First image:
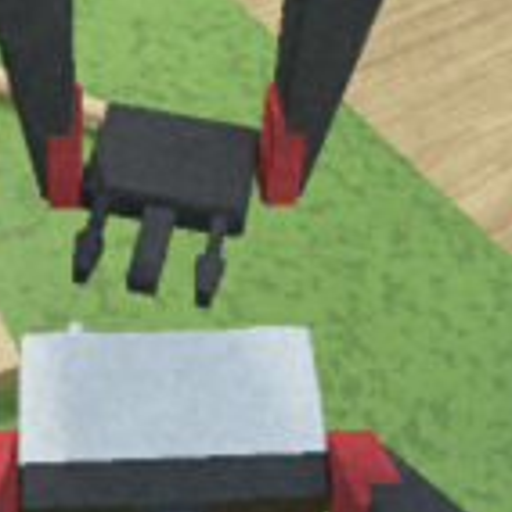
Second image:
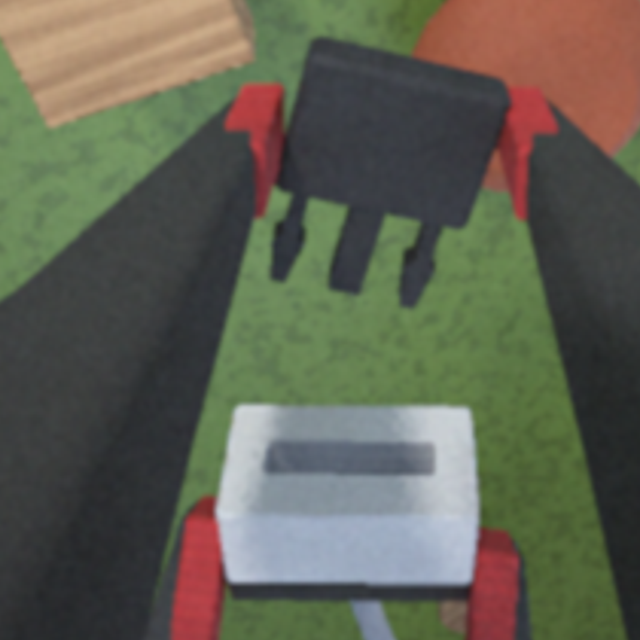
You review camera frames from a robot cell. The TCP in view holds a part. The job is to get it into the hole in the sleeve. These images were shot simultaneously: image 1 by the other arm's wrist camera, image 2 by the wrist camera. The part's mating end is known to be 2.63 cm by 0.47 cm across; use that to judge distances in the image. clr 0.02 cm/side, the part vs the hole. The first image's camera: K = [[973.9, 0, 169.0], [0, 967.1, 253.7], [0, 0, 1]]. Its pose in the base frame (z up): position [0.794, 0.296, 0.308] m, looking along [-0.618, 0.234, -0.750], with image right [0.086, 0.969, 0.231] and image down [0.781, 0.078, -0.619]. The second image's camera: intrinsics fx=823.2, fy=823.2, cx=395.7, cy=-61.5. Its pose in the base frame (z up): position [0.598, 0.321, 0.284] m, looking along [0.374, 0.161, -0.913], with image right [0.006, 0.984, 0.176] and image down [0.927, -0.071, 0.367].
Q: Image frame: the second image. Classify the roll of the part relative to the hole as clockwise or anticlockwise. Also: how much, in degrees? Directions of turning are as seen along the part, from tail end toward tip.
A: 0 degrees
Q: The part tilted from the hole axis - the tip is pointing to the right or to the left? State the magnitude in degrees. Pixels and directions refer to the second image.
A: left, 15 degrees
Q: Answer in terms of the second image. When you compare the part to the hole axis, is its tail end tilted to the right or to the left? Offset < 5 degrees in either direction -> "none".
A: right
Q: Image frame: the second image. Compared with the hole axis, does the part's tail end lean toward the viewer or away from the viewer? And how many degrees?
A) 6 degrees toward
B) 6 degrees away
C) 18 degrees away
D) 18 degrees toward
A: B
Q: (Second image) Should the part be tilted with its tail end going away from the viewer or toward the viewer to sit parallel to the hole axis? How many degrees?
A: toward, 6 degrees
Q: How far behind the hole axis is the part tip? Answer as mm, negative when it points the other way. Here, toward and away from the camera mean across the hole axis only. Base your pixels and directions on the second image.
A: 15.1
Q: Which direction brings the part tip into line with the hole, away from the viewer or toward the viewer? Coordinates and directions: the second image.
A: toward
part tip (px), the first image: (140, 287)
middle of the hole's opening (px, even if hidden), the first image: (163, 358)
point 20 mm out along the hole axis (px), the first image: (155, 241)
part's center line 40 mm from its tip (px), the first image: (183, 129)
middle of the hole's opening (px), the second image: (350, 457)
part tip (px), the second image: (343, 284)
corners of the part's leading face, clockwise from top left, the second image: (272, 259), (413, 288), (414, 309), (269, 280)
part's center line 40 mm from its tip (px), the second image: (410, 72)
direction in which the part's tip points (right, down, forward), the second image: [-0.27, 0.90, 0.33]
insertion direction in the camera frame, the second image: [-0.01, 0.89, 0.46]
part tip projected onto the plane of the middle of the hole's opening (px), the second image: (345, 368)
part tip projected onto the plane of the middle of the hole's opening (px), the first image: (147, 402)
